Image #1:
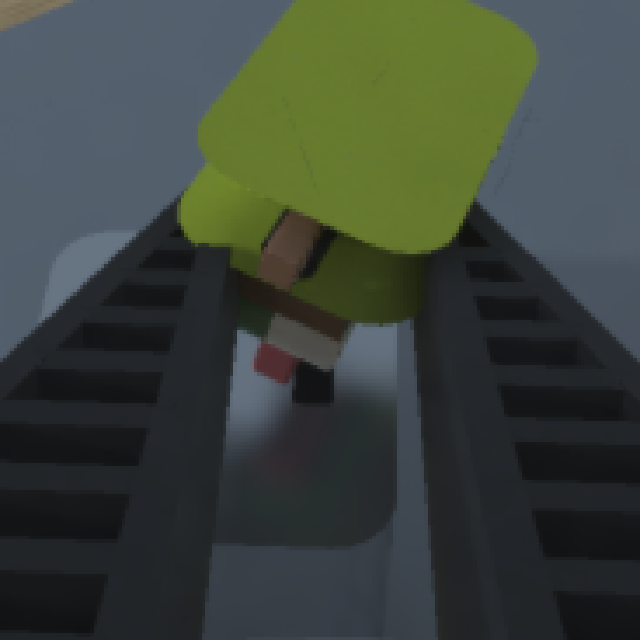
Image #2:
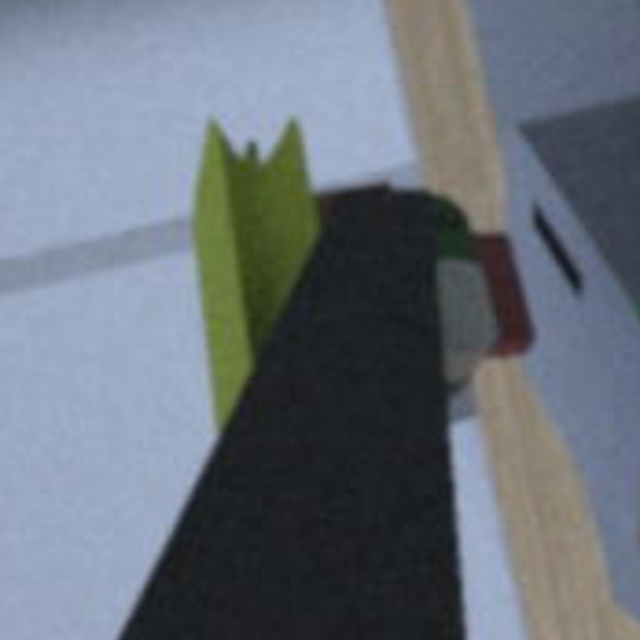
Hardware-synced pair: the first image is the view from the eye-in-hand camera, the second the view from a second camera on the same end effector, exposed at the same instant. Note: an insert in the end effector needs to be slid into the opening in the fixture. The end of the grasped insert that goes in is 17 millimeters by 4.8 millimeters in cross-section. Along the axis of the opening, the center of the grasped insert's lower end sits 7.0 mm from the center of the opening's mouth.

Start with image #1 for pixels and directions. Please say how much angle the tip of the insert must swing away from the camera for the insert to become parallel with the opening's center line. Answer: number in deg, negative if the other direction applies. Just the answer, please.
2
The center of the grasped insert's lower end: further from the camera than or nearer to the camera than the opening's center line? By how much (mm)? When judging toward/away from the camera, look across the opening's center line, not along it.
nearer, 3 mm
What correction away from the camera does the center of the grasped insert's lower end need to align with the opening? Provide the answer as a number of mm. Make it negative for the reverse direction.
3
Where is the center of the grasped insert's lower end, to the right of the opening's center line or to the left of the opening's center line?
left
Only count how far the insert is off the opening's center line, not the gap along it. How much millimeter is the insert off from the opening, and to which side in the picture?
3 mm to the left
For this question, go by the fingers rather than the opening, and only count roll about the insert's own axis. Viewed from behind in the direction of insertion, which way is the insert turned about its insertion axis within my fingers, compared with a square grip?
Clockwise
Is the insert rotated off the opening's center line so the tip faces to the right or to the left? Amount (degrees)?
left, 14 degrees
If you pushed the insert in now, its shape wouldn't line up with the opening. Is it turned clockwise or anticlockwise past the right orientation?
It's turned clockwise past it.
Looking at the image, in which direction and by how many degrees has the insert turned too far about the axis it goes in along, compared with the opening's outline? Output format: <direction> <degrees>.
clockwise 19
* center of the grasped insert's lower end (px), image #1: [293, 335]
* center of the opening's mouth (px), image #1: [315, 351]
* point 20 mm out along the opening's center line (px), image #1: [316, 242]
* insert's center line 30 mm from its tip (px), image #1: [358, 153]
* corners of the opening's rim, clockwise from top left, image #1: [298, 300], [337, 301], [333, 405], [291, 404]
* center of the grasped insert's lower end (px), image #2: [516, 292]
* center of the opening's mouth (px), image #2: [556, 249]
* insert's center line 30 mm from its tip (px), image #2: [293, 304]
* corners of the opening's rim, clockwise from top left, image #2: [532, 196], [582, 276], [581, 304], [532, 224]
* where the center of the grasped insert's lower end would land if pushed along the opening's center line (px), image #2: [565, 279]
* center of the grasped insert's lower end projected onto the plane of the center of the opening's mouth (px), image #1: [293, 371]
